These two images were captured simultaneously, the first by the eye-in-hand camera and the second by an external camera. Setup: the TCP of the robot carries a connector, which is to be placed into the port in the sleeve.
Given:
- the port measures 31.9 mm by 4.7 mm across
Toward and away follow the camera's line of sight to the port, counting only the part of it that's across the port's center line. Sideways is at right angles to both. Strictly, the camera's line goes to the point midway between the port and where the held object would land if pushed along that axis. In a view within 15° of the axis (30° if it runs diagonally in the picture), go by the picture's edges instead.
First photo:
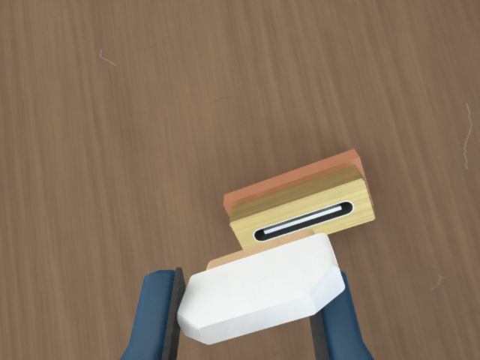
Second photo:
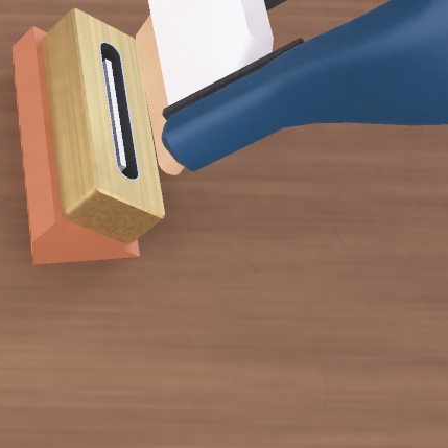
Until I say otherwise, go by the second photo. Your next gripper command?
Tilt the connector's rear end 10° down in the image and 8° farther from the camera, pivoting on its leading end. Move the connector 3.4 mm up in the image and 13.3 mm farther from the camera. Then push it straight in.
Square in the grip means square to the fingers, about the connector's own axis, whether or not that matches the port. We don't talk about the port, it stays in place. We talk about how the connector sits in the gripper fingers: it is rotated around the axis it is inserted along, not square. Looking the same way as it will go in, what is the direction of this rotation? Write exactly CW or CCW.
CCW
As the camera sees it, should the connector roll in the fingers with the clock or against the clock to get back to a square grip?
with the clock
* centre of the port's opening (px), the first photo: (302, 221)
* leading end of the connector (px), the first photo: (260, 251)
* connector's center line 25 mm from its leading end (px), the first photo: (256, 308)
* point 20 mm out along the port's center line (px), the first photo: (313, 266)
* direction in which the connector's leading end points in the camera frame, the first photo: [0.08, -0.30, 0.95]
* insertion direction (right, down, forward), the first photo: [0.01, -0.48, 0.88]
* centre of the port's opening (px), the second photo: (118, 109)
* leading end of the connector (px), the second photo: (156, 102)
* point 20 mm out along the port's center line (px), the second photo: (192, 43)
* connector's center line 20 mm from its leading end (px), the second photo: (217, 21)
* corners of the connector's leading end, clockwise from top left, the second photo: (133, 32), (155, 38), (181, 176), (158, 171)
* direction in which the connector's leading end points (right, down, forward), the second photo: [-0.47, 0.53, 0.70]
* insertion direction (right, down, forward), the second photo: [-0.65, 0.48, 0.59]
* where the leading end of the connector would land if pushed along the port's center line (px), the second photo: (100, 150)
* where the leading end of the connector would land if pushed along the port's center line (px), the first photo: (258, 219)
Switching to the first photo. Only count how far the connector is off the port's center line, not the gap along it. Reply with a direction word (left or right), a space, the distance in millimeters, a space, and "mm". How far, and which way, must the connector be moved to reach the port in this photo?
right 13.4 mm
